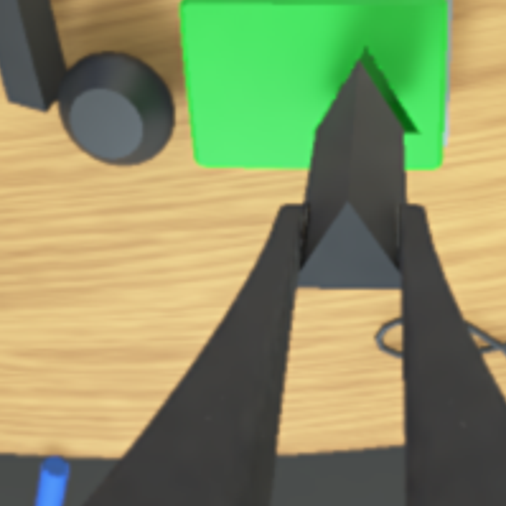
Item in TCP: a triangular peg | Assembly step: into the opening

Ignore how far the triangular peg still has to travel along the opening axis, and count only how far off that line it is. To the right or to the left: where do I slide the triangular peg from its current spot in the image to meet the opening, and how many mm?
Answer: To the right, 2 mm

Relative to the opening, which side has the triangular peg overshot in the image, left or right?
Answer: Left

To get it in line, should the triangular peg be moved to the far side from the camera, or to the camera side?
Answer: To the far side from the camera, 3 mm.

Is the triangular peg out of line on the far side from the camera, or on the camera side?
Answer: On the camera side, 3 mm.
